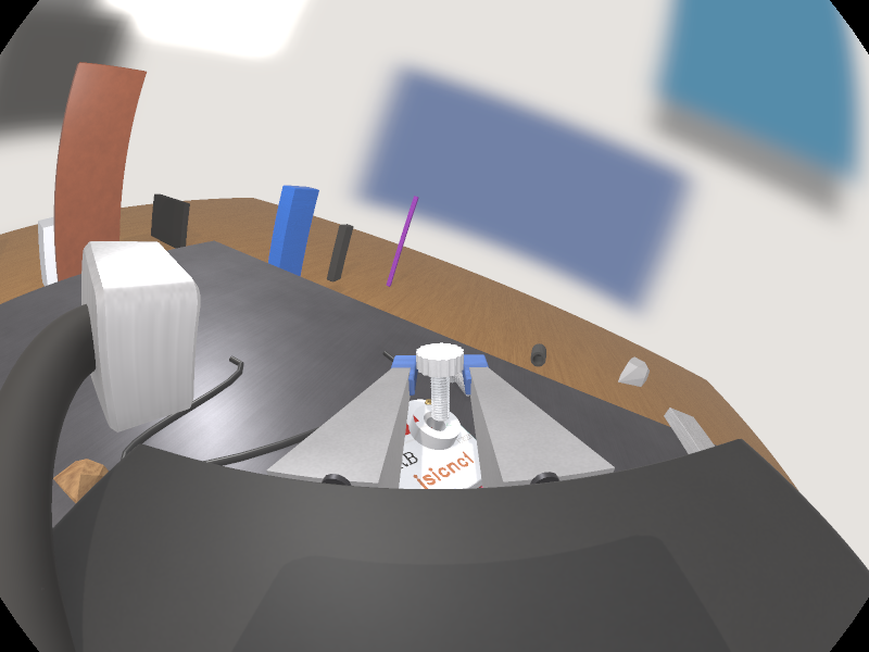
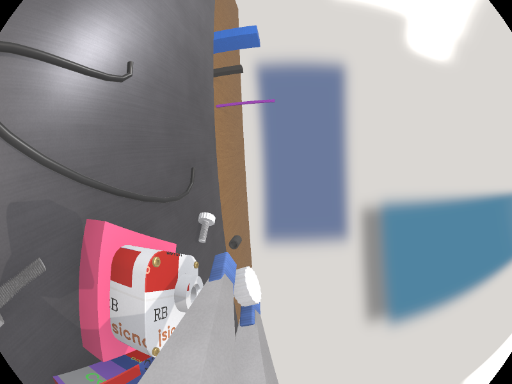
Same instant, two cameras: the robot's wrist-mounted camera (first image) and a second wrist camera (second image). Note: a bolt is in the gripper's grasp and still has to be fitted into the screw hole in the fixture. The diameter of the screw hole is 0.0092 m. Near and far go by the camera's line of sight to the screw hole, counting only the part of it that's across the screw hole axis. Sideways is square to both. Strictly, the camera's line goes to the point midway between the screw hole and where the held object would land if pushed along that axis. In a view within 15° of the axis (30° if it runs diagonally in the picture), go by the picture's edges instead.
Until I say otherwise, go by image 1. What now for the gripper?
Tilt the bolt's back end 20 degrees right, pivoting on its leading end. Then push it straight in.
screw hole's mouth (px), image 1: (437, 421)
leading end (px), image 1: (440, 416)
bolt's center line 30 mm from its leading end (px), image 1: (440, 353)
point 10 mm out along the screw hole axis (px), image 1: (445, 404)
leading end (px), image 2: (200, 296)
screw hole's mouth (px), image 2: (195, 294)
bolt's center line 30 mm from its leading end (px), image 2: (251, 285)
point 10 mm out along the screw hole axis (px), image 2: (212, 297)
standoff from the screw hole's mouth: 3 mm
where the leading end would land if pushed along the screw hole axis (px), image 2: (195, 295)
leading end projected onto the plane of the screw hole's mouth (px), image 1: (438, 421)
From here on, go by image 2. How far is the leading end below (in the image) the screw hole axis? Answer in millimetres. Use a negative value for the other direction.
0
